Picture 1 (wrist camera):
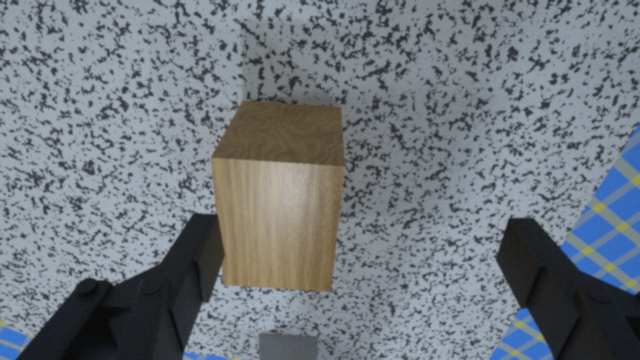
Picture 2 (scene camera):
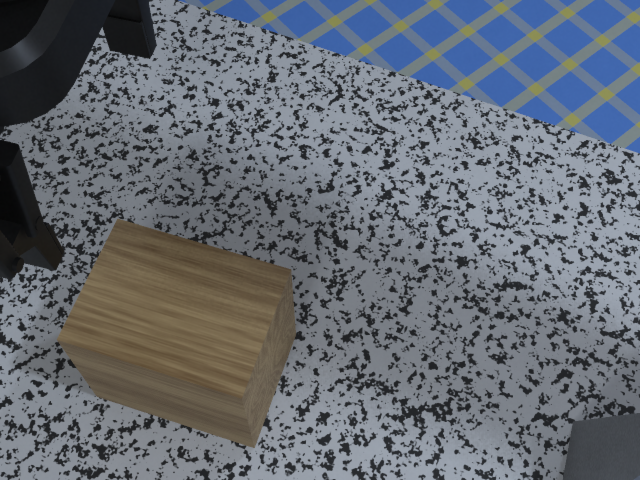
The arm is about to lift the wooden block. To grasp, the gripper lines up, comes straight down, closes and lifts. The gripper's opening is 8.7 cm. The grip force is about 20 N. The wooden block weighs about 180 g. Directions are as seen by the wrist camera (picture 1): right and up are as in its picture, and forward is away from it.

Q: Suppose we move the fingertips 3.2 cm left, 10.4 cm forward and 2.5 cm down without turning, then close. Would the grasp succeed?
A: Yes.

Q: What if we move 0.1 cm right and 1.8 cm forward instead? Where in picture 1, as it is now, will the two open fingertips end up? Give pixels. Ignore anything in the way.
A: (238, 227) and (481, 231)

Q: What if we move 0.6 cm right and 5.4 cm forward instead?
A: (266, 217) and (458, 220)

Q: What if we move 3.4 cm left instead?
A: (114, 234) and (392, 239)

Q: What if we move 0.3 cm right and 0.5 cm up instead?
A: (231, 219) and (510, 223)
